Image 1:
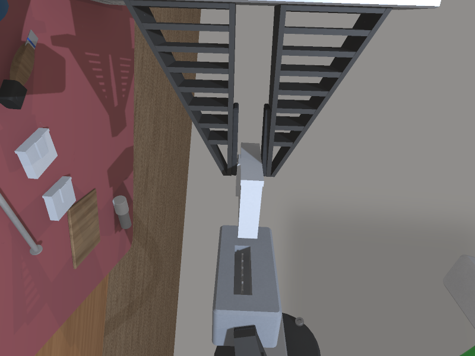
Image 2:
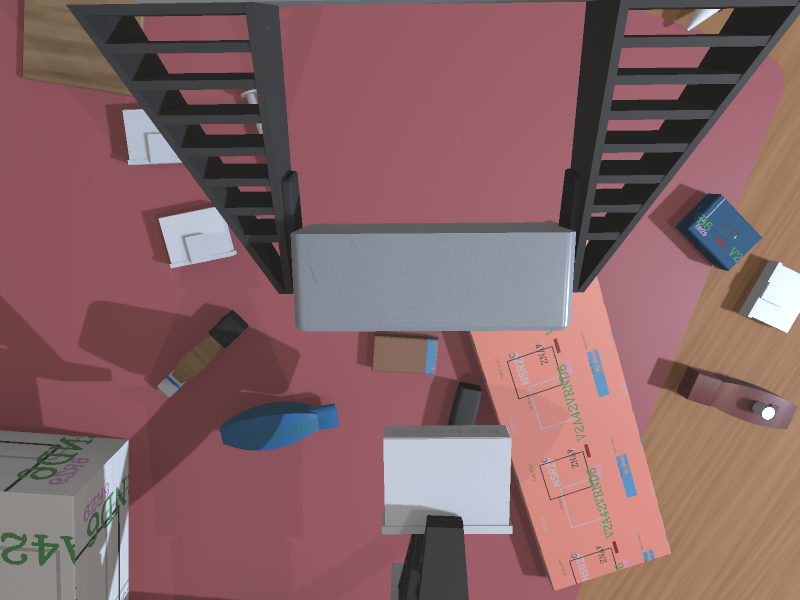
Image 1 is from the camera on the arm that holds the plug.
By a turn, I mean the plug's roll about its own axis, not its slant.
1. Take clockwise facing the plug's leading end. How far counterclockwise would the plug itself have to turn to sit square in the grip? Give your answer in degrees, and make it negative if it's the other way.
0.0
